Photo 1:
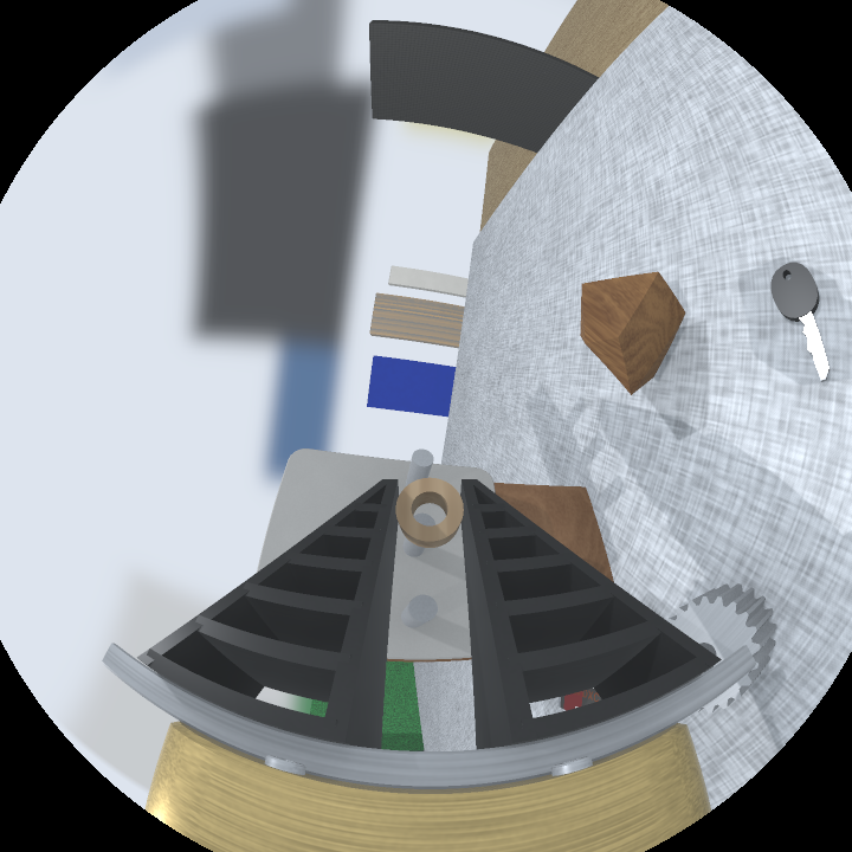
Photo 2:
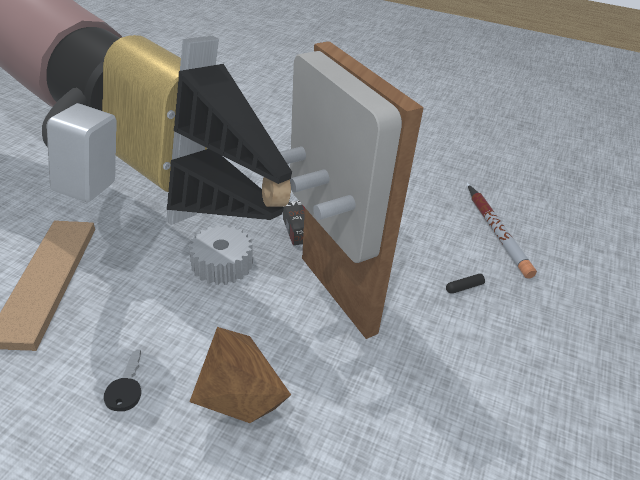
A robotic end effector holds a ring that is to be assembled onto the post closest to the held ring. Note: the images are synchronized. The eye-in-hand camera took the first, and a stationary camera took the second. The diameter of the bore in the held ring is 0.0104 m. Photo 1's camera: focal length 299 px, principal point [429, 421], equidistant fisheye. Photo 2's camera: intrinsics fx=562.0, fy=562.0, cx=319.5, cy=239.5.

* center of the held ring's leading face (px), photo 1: [429, 518]
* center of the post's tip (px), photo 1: [423, 524]
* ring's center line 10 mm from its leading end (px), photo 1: [429, 508]
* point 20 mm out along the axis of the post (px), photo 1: [435, 494]
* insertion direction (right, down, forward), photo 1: [-0.18, 0.69, 0.70]
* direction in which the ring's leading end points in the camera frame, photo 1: [0.00, 0.57, 0.82]
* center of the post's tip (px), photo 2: [292, 185]
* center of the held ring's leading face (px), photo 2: [284, 189]
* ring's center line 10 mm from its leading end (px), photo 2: [268, 189]
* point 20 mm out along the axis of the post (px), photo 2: [260, 194]
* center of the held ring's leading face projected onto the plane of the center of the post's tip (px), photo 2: [292, 187]
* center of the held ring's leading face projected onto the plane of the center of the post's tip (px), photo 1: [426, 524]
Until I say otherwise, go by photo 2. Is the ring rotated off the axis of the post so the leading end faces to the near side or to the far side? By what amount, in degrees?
1° to the near side
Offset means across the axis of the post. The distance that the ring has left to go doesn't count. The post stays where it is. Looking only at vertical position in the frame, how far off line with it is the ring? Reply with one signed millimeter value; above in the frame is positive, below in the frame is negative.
-0.9 mm
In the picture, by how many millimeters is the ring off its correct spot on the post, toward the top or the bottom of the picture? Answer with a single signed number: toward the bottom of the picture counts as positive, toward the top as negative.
+0.9 mm
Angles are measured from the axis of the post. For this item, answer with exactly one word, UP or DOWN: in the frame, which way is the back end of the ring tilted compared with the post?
UP
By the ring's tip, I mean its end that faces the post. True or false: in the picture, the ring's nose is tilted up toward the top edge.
False
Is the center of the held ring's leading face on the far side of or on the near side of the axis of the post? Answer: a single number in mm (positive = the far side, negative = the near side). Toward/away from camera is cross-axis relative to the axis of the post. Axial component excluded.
0.9
